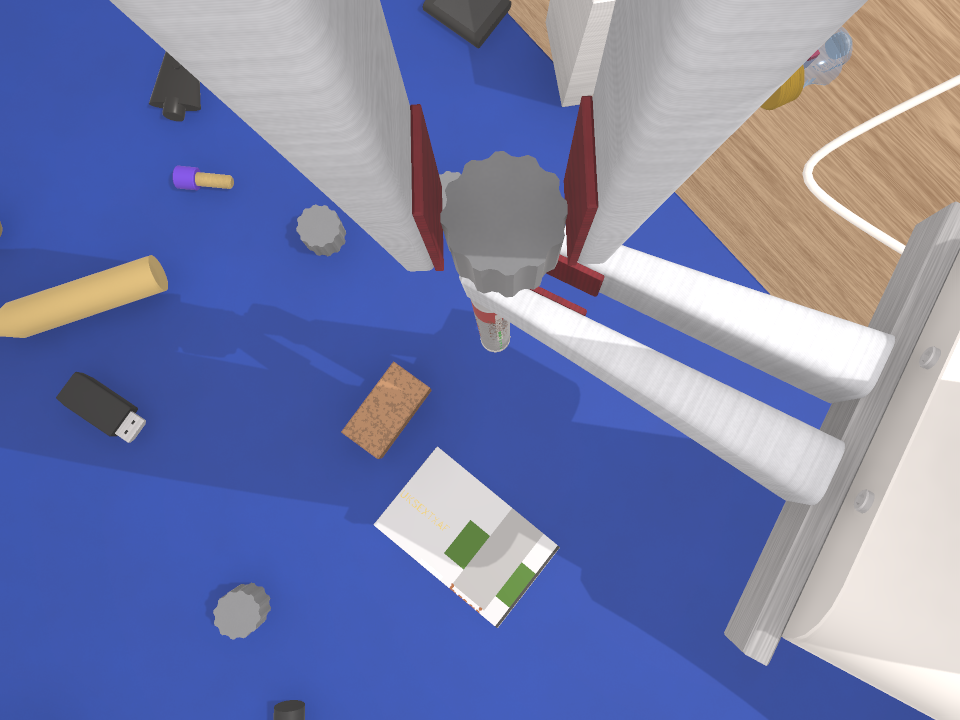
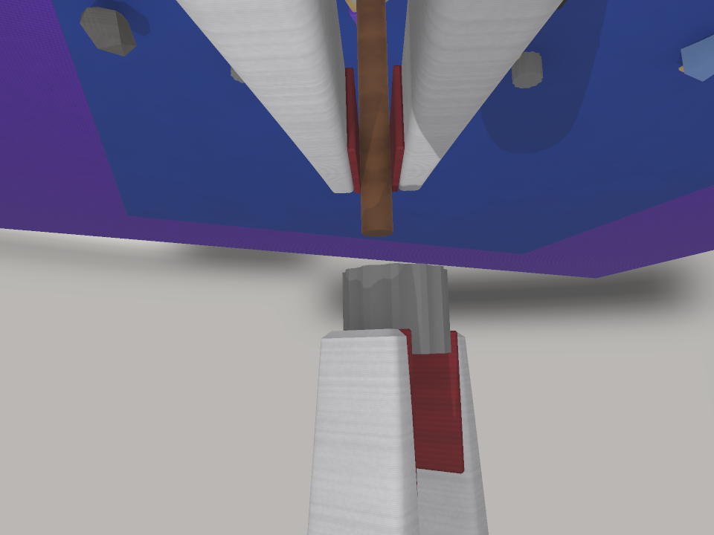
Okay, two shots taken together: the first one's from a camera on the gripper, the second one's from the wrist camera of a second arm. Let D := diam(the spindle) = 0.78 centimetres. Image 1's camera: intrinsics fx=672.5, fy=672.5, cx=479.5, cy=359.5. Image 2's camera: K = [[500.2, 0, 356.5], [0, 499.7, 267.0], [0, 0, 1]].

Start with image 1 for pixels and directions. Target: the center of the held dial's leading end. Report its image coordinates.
(504, 242)
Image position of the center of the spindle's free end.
(482, 228)
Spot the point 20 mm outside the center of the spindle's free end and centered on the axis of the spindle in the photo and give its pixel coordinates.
(478, 196)
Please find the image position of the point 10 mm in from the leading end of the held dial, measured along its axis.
(504, 227)
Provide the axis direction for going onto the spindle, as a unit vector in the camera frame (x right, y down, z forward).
[0.04, 0.12, 0.99]
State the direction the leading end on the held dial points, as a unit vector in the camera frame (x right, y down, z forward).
[0.04, 0.12, 0.99]
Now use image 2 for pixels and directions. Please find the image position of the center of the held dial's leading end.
(394, 271)
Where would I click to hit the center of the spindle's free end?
(377, 233)
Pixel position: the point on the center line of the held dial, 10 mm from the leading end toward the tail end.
(395, 315)
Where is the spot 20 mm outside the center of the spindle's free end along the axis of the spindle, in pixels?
(379, 314)
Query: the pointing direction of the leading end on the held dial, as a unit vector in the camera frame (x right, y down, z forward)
[-0.02, -0.99, 0.16]
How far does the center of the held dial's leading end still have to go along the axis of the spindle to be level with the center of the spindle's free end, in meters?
0.0108 m
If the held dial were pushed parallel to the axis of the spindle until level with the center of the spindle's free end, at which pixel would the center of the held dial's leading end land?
(392, 225)
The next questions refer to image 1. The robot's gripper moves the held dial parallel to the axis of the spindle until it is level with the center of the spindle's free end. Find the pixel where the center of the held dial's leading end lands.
(505, 256)
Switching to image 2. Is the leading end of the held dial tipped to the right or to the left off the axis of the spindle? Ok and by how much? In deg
0 degrees
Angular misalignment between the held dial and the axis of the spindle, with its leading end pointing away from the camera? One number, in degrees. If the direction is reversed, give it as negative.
0
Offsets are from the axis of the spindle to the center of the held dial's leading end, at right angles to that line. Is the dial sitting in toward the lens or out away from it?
in
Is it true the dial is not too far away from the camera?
Yes
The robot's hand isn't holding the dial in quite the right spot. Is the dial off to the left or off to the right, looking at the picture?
It's off to the right.
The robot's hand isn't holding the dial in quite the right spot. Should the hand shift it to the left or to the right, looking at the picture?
It should shift it to the left.
